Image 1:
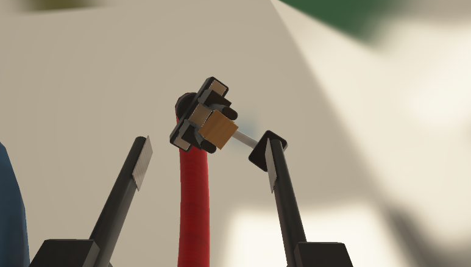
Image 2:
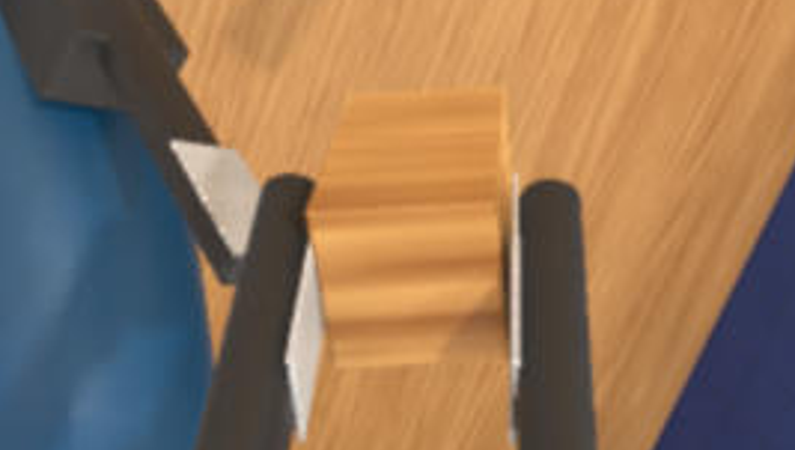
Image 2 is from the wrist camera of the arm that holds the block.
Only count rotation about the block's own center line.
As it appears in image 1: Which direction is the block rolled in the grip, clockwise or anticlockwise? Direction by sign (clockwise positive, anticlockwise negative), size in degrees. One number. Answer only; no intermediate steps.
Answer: 6
